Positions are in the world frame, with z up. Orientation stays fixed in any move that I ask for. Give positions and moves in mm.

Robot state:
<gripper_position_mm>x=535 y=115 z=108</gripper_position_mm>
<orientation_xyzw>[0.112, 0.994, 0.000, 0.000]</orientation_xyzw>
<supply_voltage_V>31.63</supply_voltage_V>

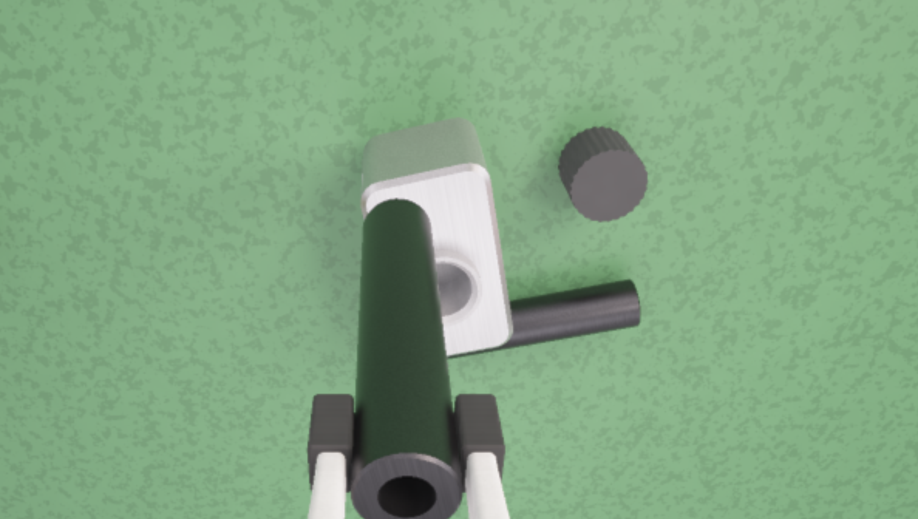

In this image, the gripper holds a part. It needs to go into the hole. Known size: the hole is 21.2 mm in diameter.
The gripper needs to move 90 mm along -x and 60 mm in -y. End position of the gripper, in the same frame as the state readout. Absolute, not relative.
x=445 y=55 z=108

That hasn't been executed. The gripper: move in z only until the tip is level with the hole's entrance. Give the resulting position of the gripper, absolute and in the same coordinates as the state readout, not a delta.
x=535 y=115 z=81
